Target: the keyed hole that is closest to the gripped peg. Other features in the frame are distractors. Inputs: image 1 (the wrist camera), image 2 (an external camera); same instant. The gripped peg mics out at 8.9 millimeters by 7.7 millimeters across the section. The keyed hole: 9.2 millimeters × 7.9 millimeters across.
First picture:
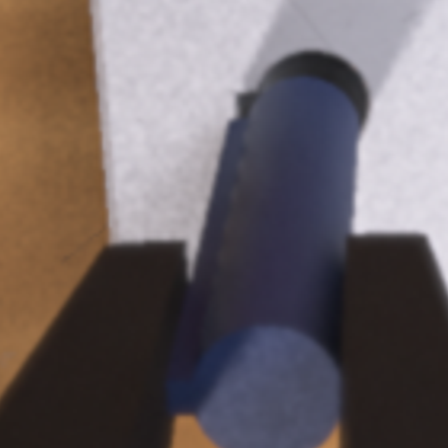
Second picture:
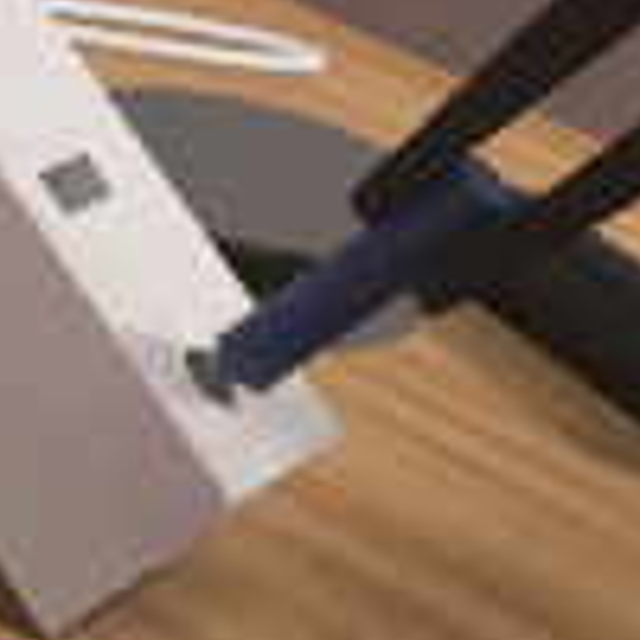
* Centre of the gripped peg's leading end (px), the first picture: (303, 130)
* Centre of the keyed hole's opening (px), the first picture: (312, 106)
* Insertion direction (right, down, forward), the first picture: [0.02, -0.32, 0.95]
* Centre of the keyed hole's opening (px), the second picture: (210, 374)
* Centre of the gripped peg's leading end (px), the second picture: (236, 360)
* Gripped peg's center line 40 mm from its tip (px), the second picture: (478, 188)
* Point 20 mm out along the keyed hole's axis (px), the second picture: (326, 287)
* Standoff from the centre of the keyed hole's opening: 3.9 mm
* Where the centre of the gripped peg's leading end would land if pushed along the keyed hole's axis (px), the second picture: (214, 377)
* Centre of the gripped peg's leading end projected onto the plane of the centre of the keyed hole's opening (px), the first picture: (304, 112)
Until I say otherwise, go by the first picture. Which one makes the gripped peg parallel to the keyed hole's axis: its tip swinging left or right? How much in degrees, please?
Left, 1.1 degrees
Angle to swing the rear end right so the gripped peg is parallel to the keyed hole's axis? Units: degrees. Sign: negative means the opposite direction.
+1.1
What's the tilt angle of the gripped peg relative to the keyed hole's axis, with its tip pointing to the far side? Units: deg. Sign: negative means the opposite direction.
+0.7
